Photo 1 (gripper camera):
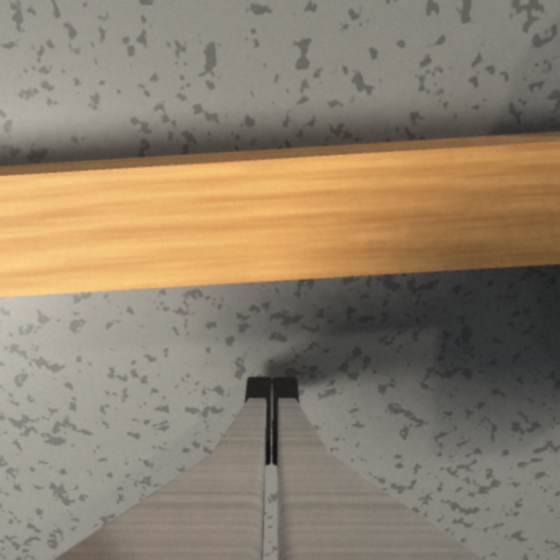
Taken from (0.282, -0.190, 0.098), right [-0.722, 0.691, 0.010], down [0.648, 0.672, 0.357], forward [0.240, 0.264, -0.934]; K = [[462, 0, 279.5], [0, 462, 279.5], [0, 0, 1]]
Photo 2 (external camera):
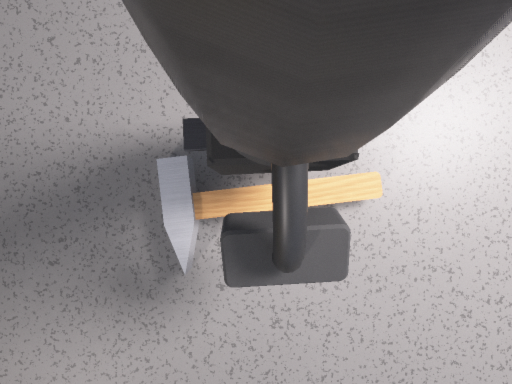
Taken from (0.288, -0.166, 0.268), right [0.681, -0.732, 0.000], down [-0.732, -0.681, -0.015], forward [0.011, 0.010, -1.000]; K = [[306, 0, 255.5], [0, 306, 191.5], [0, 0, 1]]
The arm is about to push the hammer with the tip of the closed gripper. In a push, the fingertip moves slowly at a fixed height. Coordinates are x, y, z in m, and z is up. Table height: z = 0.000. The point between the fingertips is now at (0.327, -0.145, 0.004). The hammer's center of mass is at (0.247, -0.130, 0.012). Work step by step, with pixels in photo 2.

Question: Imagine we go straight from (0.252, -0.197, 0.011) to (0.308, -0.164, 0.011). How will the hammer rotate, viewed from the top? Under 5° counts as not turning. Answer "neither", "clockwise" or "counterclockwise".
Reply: Center of mass: (191, 203)
Path: (253, 253) to (270, 177)
Looking along the push, its line passes 0.060 m right of the center of mass.
Pushing on the right turns it counterclockwise.
Answer: counterclockwise
